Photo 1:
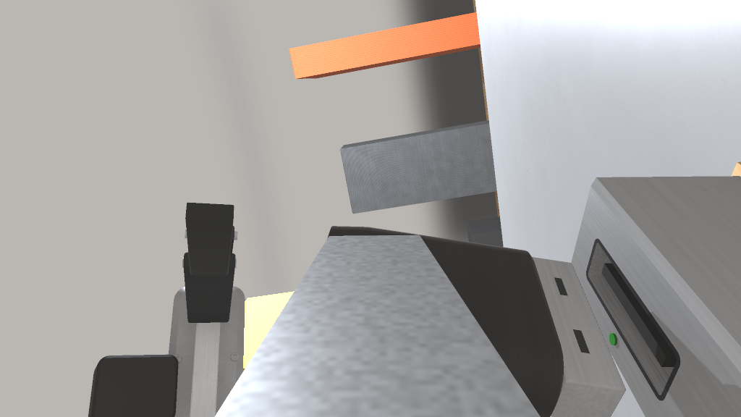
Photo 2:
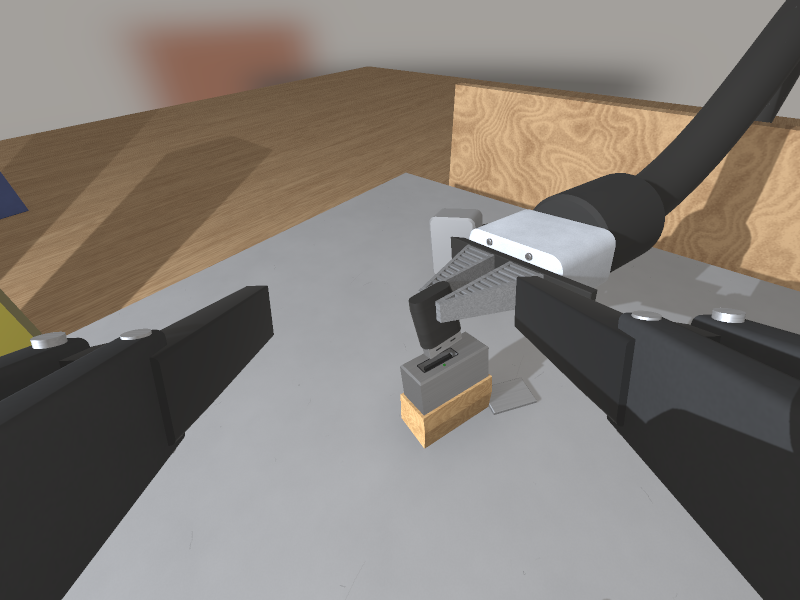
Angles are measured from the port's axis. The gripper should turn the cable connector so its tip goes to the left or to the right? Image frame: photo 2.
So the tip goes to the left.

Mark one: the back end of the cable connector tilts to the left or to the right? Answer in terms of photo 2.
left

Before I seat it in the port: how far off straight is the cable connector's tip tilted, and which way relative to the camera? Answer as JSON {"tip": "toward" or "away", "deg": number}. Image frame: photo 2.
{"tip": "toward", "deg": 2}

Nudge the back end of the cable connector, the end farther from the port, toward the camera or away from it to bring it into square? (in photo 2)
Toward the camera

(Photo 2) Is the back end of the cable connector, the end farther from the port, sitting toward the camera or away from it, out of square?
Away from it

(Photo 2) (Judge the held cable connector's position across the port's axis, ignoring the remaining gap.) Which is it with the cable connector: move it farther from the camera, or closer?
Move it closer to the camera, 3 mm.

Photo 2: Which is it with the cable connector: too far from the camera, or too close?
Too far from the camera, 3 mm.

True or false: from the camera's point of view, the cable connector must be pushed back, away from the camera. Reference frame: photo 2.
False

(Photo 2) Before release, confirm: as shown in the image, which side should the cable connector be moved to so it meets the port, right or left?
Left
